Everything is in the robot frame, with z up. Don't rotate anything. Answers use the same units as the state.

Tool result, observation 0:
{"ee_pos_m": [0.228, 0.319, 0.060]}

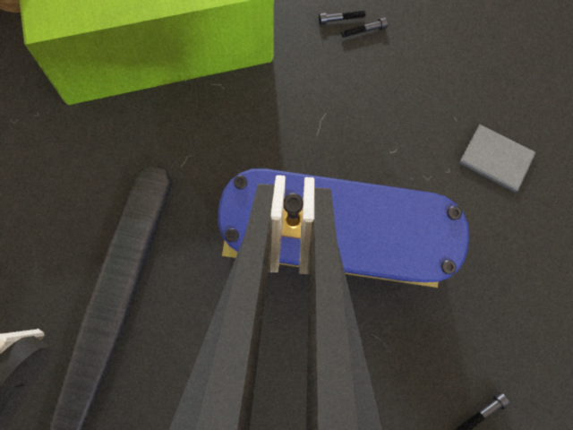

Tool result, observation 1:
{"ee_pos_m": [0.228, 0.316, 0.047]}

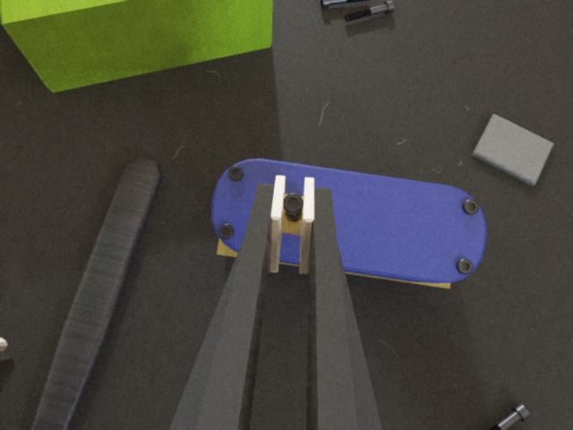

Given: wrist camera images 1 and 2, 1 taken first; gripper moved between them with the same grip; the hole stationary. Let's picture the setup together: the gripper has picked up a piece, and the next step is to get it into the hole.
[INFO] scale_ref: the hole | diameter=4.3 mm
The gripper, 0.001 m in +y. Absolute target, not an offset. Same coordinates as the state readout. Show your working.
Now at [0.228, 0.316, 0.047]
Move by [0.000, 0.001, 0.000]
x: 0.228 + 0.000 = 0.228
y: 0.316 + 0.001 = 0.317
z: 0.047 + 0.000 = 0.047
Answer: [0.228, 0.317, 0.047]

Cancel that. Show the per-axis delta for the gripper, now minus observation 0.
[0.000, -0.003, -0.013]
